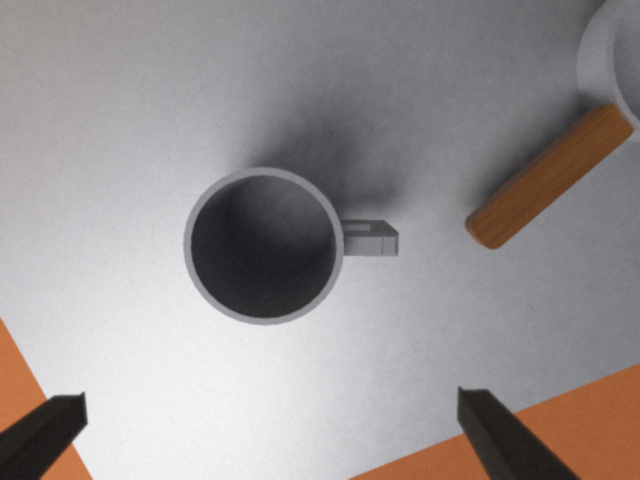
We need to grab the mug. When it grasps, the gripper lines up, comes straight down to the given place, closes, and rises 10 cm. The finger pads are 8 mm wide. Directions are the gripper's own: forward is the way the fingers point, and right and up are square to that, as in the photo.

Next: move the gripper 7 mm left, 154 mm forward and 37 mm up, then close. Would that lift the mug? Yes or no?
No

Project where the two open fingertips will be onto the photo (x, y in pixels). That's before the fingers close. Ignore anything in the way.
[209, 192] and [360, 191]

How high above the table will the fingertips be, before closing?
50 mm
